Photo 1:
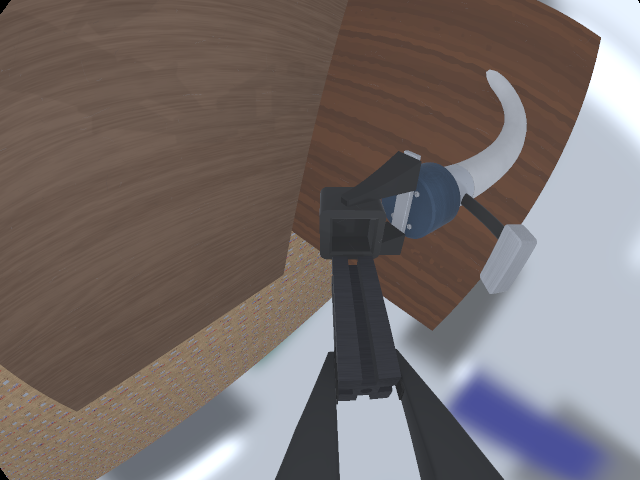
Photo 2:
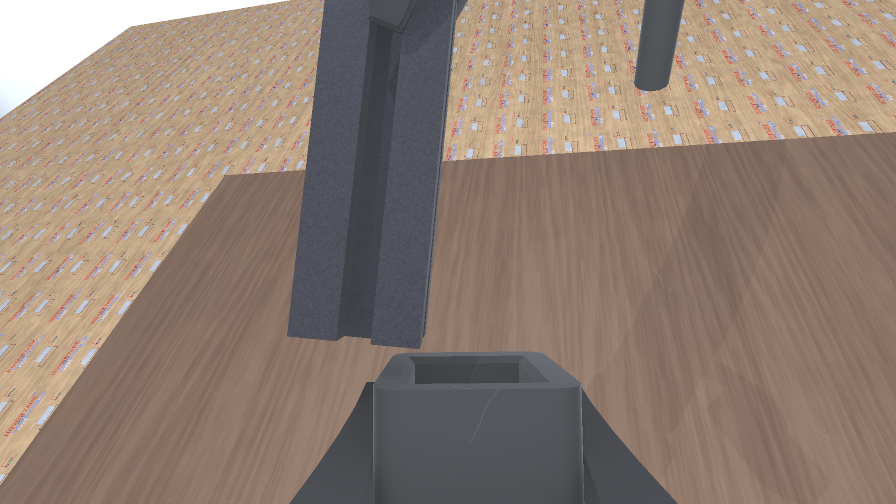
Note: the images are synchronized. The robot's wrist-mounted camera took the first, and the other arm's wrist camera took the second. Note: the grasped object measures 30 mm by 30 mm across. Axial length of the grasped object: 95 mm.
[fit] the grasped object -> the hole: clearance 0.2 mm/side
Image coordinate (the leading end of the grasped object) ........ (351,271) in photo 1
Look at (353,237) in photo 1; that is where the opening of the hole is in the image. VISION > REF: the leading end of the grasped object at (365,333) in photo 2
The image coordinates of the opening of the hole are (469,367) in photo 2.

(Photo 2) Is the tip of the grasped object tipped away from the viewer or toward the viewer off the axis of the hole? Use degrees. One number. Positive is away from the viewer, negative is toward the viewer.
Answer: +1

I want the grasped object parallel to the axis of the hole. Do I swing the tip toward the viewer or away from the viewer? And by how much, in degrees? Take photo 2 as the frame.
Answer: 1 degree toward

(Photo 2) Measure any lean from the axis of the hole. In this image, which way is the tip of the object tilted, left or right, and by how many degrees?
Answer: Left, 6 degrees

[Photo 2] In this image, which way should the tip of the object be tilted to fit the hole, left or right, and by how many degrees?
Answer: Right, 6 degrees

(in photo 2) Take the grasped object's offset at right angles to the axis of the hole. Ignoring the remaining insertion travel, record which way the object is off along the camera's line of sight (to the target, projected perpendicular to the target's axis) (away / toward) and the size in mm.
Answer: Away, 2.0 mm

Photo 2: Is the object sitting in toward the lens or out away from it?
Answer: out

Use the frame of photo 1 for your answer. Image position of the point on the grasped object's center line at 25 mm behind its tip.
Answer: (354,295)

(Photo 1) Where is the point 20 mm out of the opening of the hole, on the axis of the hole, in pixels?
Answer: (355,256)

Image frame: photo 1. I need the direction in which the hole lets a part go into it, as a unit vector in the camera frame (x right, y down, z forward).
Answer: [0.00, -0.64, 0.77]

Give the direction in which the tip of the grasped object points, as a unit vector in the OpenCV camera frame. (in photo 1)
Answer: [-0.01, -0.56, 0.83]

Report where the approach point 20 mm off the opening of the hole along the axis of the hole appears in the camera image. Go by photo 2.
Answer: (468,289)

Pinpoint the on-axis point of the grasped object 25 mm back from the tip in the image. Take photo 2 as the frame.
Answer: (375,237)

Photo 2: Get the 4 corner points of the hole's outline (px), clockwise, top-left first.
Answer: (414,357), (518,356), (540,380), (404,382)

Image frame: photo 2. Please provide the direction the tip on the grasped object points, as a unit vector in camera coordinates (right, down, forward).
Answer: [-0.09, 0.99, -0.05]

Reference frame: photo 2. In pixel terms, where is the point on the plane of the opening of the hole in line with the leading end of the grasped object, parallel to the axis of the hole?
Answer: (365,368)

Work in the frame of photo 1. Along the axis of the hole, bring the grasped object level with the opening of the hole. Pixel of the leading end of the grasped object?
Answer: (350,263)

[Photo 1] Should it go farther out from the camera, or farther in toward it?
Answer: Farther in toward the camera, 26.4 mm.

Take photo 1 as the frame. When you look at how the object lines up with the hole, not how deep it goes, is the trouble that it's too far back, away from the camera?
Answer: Yes
